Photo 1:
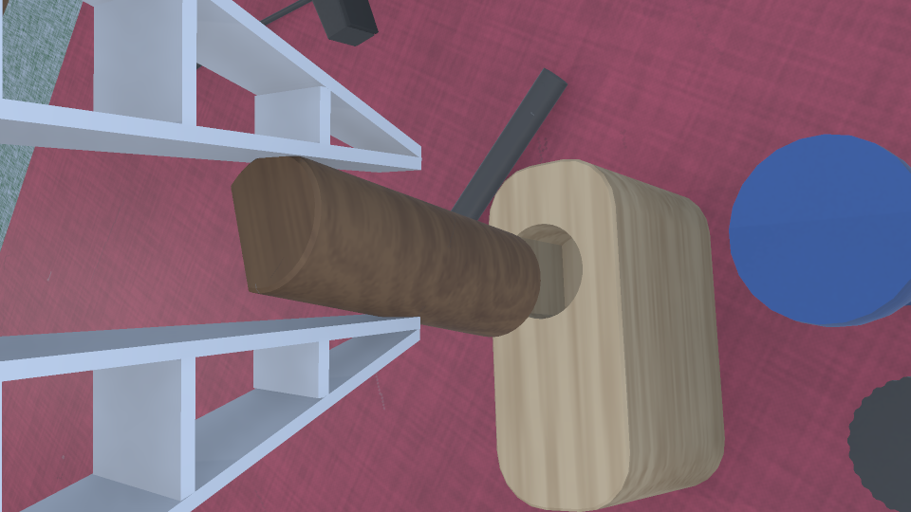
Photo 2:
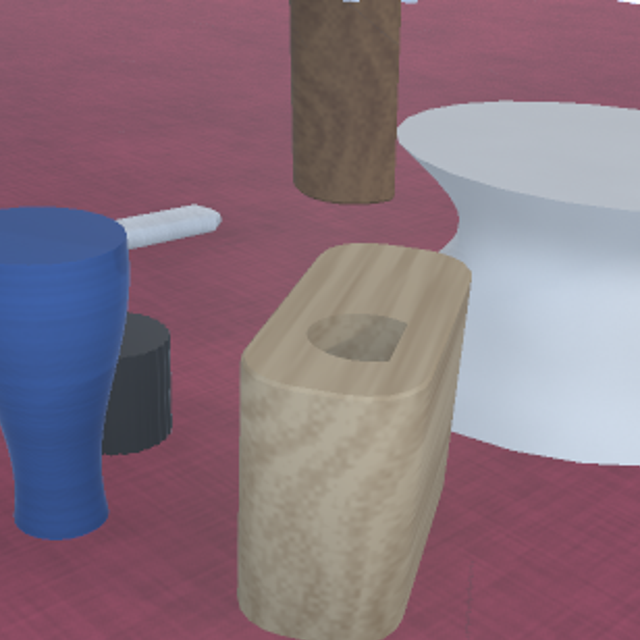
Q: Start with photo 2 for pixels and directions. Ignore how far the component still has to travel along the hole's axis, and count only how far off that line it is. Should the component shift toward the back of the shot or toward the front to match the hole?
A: Toward the front
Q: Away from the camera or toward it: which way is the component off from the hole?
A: away
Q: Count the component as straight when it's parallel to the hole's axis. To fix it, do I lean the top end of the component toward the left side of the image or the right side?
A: Right side
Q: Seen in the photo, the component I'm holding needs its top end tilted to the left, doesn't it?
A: No
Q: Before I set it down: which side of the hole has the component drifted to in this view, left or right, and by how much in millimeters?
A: Left, 3.5 millimeters
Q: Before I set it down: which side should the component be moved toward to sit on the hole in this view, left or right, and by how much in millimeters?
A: Right, 3.5 millimeters
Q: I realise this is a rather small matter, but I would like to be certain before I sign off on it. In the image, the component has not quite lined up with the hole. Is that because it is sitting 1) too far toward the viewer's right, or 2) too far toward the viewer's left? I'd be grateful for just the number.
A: 2
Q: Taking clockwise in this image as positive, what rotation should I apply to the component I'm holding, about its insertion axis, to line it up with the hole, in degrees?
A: +17.5°
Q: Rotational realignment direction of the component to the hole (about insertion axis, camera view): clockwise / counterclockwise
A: clockwise
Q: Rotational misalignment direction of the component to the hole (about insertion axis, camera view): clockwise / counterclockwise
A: counterclockwise
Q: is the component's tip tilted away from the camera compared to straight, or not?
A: yes
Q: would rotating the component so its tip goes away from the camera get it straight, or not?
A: no
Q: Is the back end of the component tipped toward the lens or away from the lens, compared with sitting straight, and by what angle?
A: Toward the lens, 3.7°
